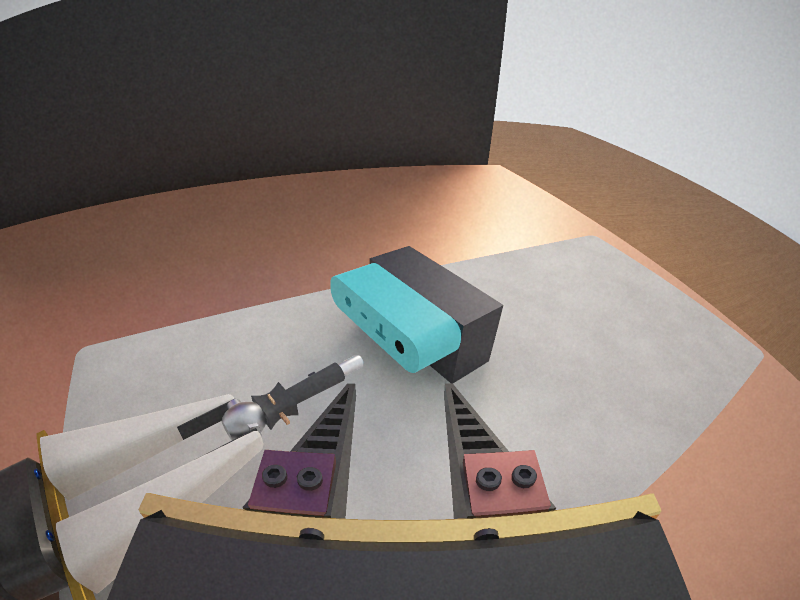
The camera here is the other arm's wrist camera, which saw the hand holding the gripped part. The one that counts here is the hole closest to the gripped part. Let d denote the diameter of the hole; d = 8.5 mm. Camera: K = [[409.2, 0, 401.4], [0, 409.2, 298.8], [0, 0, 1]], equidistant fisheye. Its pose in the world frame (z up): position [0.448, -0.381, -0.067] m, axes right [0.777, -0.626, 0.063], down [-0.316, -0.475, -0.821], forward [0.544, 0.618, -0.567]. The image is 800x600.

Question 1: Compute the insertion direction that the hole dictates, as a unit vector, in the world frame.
[1.00, 0.00, 0.00]
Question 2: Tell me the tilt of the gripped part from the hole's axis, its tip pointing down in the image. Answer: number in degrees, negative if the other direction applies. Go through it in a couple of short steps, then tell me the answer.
Tip at (359,360)
50 mm back along its center line: (278,403)
If it were straight, that would be at (275,399)
The difference has a component of 5.4 px down in the image
At about 2.08 px/mm, that's 5.4 / 2.08 = 2.6 mm
Its rear end leans asin(2.6 / 50) = 3° that way, so its tip points up in the image
Final answer: -3
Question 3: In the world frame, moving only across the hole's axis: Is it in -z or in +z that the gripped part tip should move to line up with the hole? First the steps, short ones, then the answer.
Move down in the image ≈ 2.7 mm, along [0.00, -0.76, -0.65]
Move away from the camera ≈ 3.2 mm, along [0.00, 0.65, -0.76]
z: 2.7 × -0.65 + 3.2 × -0.76 = -4.2 mm
Final answer: -z
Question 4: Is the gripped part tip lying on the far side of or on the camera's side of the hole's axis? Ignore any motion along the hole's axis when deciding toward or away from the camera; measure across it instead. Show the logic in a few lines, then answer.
Tip at (359,360), hole at (399,347)
Gap along the axis ≈ 27.3 mm
Pushed straight in, it lands at (400,341)
Its miss has a component of 2.8 px towards the camera
Scale that way ≈ 0.89 px/mm
Offset = 2.8 / 0.89 = 3.1 mm
Final answer: Camera's side
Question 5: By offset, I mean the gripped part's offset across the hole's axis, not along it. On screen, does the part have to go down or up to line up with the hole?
Down
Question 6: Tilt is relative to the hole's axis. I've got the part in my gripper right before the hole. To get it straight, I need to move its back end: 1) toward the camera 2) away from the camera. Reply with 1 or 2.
2
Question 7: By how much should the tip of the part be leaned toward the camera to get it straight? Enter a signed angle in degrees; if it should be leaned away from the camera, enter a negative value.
3°
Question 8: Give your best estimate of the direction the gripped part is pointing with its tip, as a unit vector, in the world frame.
[1.00, 0.07, 0.00]
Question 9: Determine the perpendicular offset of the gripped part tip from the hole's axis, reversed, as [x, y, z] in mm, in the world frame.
[0.0, 0.1, -4.2]
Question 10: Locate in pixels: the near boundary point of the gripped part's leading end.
(362,359)
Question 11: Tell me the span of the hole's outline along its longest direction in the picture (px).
15 px
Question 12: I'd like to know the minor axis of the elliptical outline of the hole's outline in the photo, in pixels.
7 px
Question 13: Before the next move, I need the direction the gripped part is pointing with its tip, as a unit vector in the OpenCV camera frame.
[0.73, -0.35, 0.59]
